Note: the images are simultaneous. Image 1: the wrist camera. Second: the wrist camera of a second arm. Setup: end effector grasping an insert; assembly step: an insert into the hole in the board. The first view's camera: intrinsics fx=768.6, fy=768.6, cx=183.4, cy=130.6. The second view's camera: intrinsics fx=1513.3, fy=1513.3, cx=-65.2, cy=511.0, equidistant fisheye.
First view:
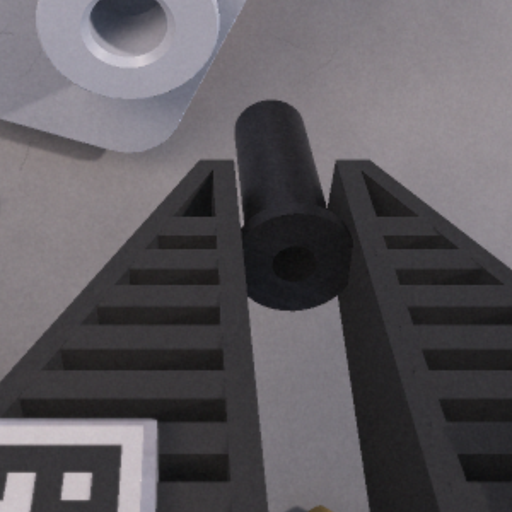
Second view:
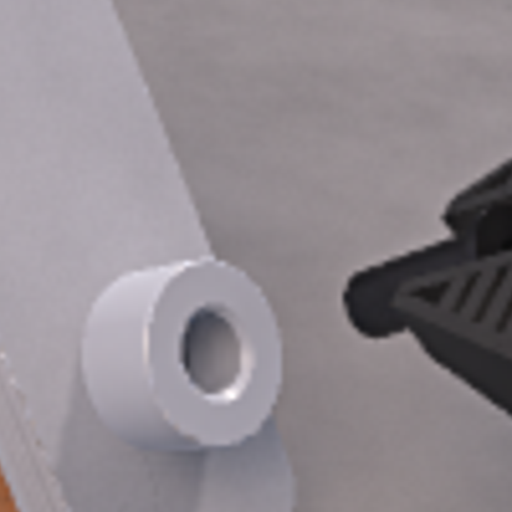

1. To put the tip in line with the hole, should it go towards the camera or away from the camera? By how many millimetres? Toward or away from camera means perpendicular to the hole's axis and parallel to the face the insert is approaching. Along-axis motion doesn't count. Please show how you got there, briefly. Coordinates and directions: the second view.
The second view: tip at (372, 304), hole at (217, 353)
The first view: tip at (269, 131), hole at (128, 29)
Let g be the gap along the axis, d the offset away from the second view's camera, and s the offset downward in the second view
s ≈ -3.9 mm
In the second view it looks 22.8 mm out along the axis: 0.69 g + 0.73 d + 0.01 s = 22.8
In the first view it looks 20.5 mm across the axis (right is positive): 0.8 d - 0.6 s = 20.5
Solving: g = 9.1 mm, d = 22.7 mm
Answer: Towards, 22.7 mm
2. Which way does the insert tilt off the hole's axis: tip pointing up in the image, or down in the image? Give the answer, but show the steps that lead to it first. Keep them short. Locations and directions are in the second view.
Tip at (372, 304)
10 mm back along its center line: (416, 289)
If it were straight, that would be at (426, 296)
The difference has a component of 8.6 px up in the image
At about 7.33 px/mm, that's 8.6 / 7.33 = 1.2 mm
Its rear end leans asin(1.2 / 10) = 7° that way, so its tip points down in the image
Answer: Down
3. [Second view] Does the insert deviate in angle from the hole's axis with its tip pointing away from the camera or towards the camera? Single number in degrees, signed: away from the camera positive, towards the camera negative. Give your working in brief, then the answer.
Tip at (372, 304)
10 mm back along its center line: (416, 289)
If it were straight, that would be at (426, 296)
The difference has a component of 7.2 px towards the camera
At about 4.5 px/mm, that's 7.2 / 4.5 = 1.6 mm
Its rear end leans asin(1.6 / 10) = 9° that way, so its tip points away from the camera
Answer: 9
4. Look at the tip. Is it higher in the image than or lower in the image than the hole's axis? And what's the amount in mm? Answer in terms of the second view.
Higher, 3.9 mm
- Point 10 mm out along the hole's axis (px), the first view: (127, 70)
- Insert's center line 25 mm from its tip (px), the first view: (289, 237)
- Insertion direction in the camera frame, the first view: [-0.04, -0.65, 0.76]
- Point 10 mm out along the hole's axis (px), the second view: (269, 346)
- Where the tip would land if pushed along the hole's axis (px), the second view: (325, 310)
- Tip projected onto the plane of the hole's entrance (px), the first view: (261, 91)
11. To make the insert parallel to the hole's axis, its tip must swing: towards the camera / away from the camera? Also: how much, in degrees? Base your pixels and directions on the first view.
Towards, 11 degrees
